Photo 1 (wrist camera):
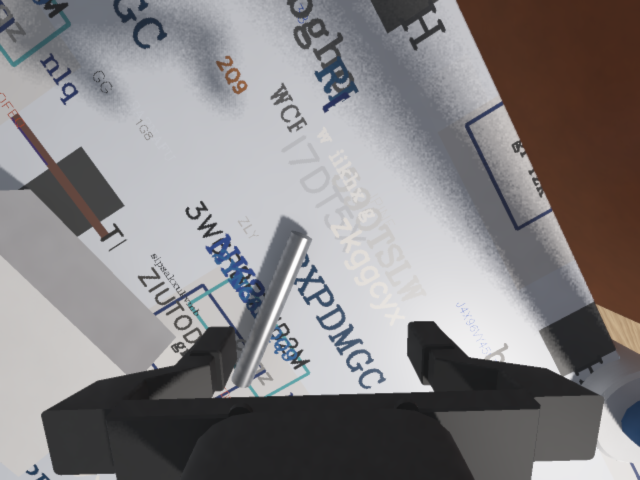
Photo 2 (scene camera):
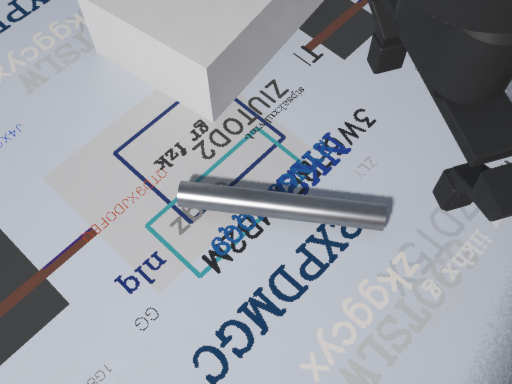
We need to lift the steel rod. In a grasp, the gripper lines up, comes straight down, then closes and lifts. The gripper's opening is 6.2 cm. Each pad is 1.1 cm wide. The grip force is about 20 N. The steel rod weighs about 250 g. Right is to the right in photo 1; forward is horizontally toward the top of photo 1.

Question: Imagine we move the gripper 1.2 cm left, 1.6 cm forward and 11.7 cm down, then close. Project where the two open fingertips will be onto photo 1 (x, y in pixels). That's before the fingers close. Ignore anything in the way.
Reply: (260, 239) and (346, 236)

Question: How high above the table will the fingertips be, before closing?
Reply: 2.1 cm

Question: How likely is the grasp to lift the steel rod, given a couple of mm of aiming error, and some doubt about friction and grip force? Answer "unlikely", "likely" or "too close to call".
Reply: unlikely

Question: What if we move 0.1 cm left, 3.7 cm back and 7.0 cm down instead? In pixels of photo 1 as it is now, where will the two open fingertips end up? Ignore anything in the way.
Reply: (267, 339) and (369, 336)

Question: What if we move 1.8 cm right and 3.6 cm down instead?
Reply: (293, 304) and (422, 300)

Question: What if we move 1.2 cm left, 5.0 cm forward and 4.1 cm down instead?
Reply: (226, 198) and (361, 195)

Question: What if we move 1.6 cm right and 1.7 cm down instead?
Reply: (285, 321) and (433, 317)

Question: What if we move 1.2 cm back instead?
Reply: (238, 372) and (405, 368)

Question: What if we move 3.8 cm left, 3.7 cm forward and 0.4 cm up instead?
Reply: (112, 247) and (301, 242)

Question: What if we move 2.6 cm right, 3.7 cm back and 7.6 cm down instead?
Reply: (312, 335) and (411, 332)
